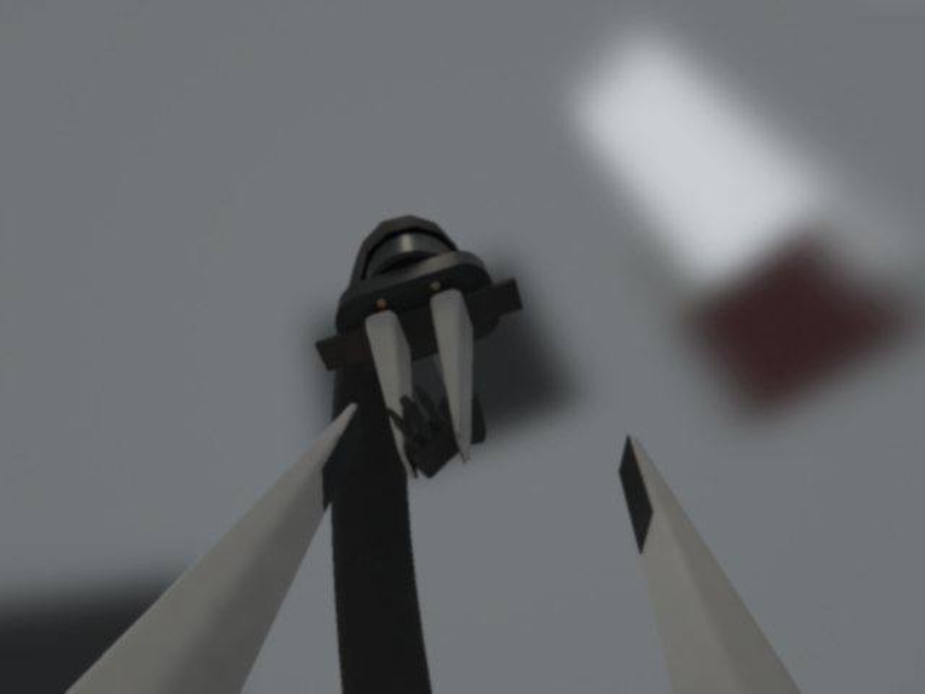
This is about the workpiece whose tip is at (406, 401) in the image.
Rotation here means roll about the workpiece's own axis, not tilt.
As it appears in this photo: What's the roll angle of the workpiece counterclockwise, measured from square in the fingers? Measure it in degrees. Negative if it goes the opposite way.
31
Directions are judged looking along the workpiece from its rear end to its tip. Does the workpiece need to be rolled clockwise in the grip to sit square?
No
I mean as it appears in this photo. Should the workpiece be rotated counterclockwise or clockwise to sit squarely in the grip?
Clockwise
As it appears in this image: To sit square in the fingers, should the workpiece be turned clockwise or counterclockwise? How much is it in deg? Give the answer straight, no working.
Clockwise, 31°
